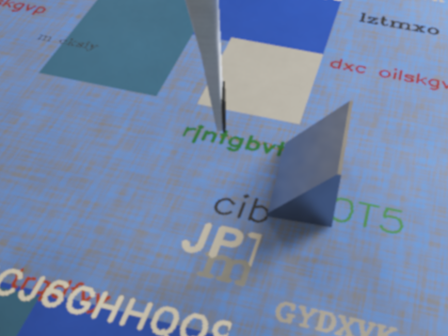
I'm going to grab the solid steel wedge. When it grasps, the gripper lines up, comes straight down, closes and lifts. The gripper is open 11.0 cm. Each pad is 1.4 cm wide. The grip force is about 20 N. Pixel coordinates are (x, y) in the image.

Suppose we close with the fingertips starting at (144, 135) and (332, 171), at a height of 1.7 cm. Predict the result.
A finger hits the solid steel wedge on the way in.
